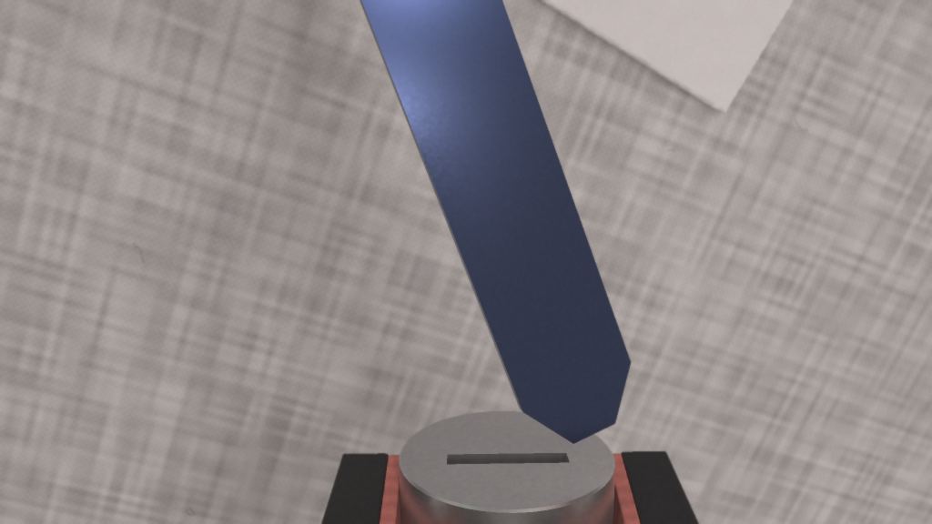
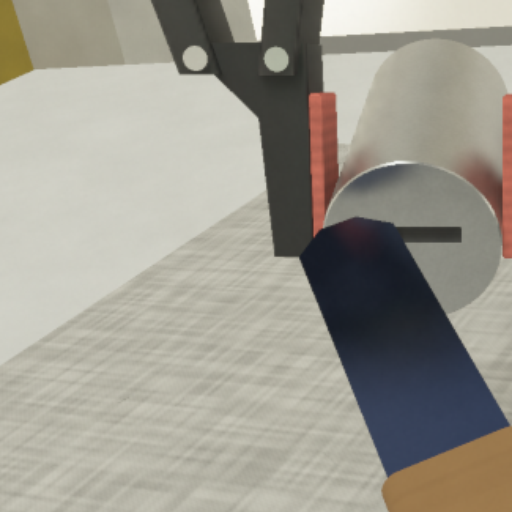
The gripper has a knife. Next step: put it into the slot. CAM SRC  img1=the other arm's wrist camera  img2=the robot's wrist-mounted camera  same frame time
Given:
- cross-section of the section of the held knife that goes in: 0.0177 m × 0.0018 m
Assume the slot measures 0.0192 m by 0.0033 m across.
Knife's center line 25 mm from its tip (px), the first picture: (536, 279)
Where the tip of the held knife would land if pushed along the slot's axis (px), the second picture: (343, 208)
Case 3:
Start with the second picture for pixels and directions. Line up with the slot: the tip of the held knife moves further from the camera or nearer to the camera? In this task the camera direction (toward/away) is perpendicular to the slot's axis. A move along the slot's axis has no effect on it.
Further
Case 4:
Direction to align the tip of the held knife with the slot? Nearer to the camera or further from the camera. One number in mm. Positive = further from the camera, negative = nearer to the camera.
1.7
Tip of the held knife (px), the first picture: (593, 432)
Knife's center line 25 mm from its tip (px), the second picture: (370, 289)
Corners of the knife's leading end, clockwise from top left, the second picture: (319, 229), (355, 216), (357, 220), (321, 233)
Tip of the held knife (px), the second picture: (338, 225)
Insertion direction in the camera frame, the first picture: [0.01, 0.98, 0.17]
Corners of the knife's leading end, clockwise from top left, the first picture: (571, 441), (612, 421), (615, 423), (573, 443)
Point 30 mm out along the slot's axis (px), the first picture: (507, 273)
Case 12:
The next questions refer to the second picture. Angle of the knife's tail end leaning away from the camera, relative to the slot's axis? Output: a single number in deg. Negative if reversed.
-6
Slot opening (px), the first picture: (507, 458)
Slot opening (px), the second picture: (411, 234)
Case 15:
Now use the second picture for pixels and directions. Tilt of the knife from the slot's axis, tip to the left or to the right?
Left
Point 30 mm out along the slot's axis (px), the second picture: (394, 317)
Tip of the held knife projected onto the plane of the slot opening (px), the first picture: (592, 474)
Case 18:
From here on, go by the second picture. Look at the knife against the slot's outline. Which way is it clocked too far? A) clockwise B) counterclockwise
B
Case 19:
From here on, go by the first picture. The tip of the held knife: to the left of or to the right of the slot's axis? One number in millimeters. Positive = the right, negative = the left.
13.0
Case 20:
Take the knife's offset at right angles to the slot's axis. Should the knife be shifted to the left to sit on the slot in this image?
Yes
